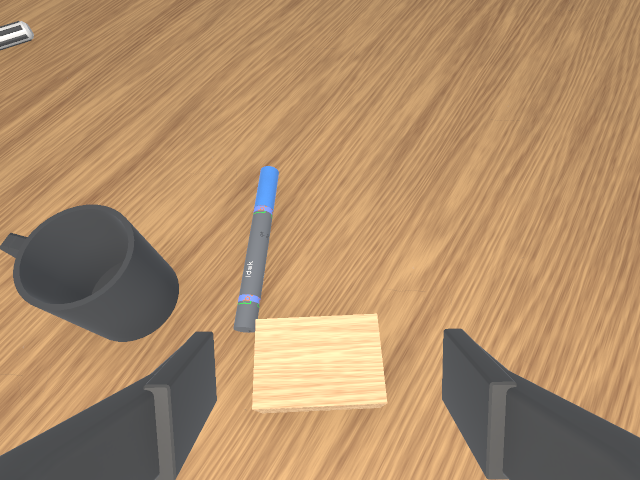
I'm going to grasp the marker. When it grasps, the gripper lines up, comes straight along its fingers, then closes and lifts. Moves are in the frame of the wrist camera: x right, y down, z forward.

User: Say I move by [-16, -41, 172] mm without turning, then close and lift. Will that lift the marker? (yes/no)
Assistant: no

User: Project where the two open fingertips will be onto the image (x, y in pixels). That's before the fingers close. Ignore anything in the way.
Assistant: [256, 241] and [350, 239]

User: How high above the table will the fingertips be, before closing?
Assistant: 11 mm

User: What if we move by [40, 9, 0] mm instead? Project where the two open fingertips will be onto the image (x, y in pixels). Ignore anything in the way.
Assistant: [337, 395] and [565, 393]

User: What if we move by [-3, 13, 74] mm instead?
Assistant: [249, 343] and [390, 342]

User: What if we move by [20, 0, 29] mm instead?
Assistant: [285, 342] and [469, 340]
